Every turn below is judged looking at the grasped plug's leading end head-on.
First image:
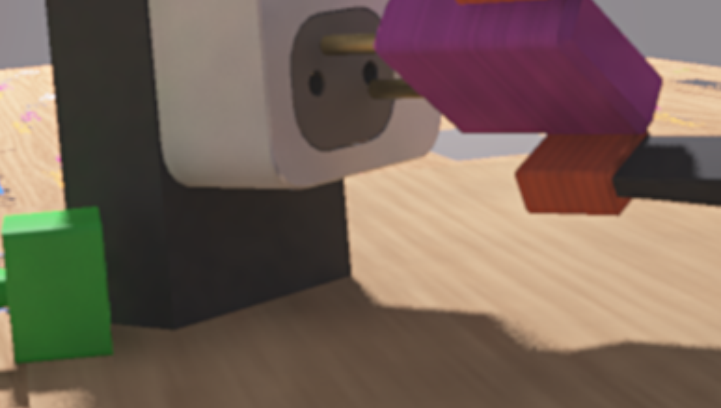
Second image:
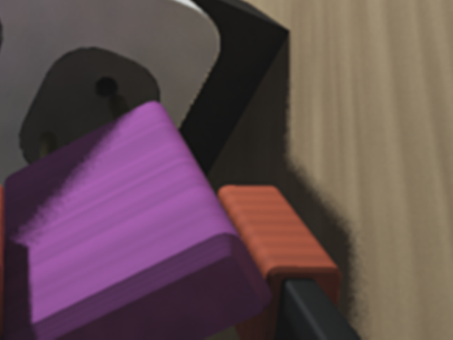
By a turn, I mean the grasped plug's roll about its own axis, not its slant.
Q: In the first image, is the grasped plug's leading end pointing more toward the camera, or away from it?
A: away
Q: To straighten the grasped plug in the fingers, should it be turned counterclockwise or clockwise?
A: counterclockwise
